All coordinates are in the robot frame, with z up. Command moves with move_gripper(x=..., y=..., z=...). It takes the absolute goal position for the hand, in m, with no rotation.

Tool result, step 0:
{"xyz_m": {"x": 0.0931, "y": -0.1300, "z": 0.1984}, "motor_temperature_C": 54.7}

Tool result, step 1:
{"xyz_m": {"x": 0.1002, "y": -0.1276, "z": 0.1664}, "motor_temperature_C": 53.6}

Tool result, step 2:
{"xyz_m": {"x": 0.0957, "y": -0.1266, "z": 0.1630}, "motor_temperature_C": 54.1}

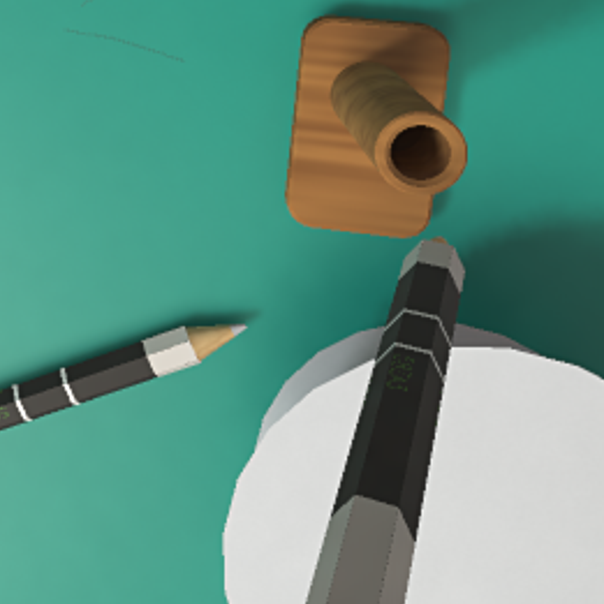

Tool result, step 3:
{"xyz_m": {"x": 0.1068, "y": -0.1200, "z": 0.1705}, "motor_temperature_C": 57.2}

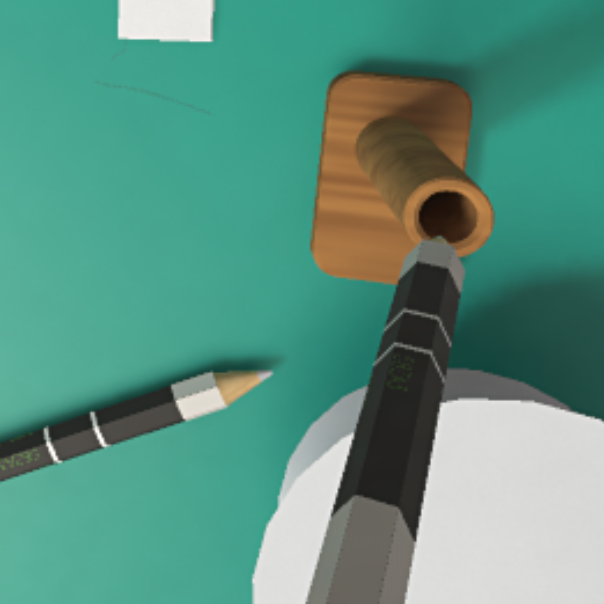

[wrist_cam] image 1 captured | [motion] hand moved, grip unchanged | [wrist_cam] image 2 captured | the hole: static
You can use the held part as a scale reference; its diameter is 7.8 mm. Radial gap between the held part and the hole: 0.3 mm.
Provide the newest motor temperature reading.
57.2 C
